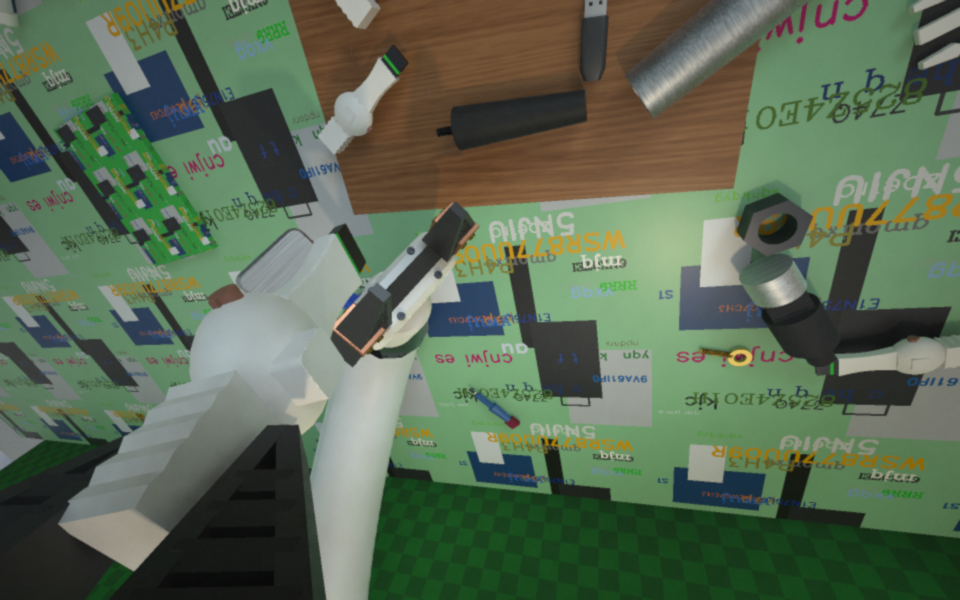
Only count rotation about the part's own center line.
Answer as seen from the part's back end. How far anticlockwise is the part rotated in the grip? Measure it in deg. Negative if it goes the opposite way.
17
